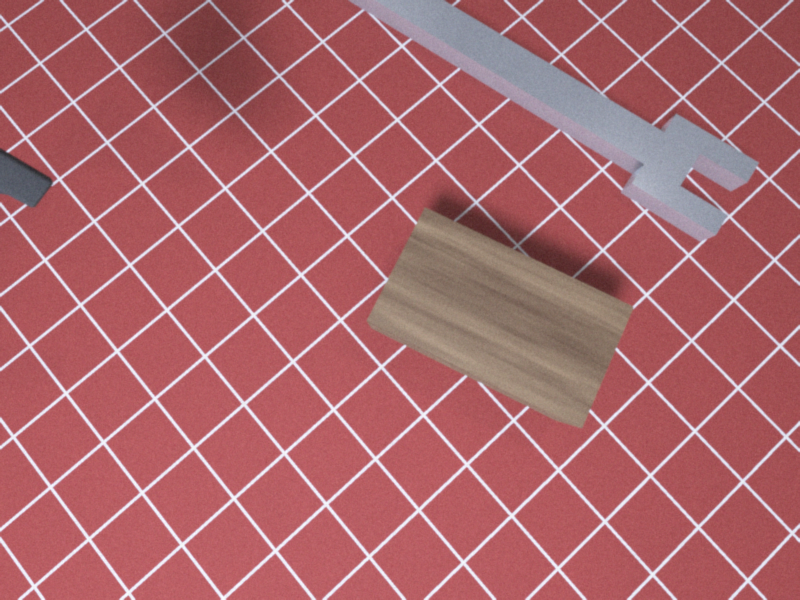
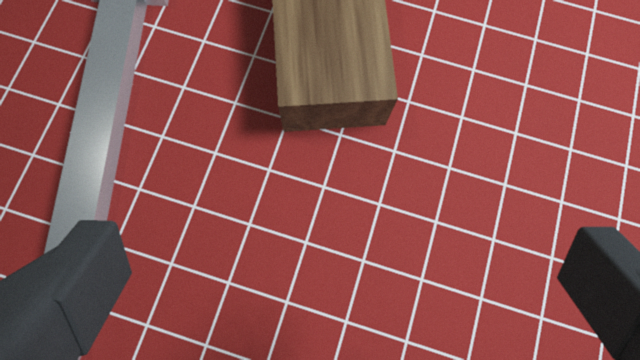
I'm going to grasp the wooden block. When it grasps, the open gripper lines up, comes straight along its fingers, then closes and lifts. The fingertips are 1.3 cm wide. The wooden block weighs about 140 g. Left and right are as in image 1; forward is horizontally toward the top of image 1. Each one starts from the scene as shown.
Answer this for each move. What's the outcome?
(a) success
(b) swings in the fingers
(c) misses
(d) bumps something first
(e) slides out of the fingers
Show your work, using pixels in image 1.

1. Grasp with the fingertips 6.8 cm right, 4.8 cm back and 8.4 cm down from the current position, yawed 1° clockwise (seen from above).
Open fingertips: [338, 363] and [459, 174]
Their height above the table: 4.4 cm
Way in: clear.
Between the pads: nothing. They close 0.5 cm short of it.
Answer: c

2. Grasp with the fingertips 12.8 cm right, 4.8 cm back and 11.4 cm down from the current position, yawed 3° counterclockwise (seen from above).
Open fingertips: [475, 368] and [563, 195]
Their height above the table: 1.4 cm
Way in: a finger hits the wooden block at [414, 344].
Answer: d

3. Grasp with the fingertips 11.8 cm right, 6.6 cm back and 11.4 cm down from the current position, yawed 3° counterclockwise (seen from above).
Open fingertips: [455, 407] and [544, 230]
Their height above the table: 1.4 cm
Way in: clear.
The fingers overlap it by 3.8 cm from their tips.
Width at the pads: 5.9 cm
Once gripped, the pads press on it head-on.
Weight: about 140 g
Center of mass: [492, 318]
The pads can hold that.
Answer: a
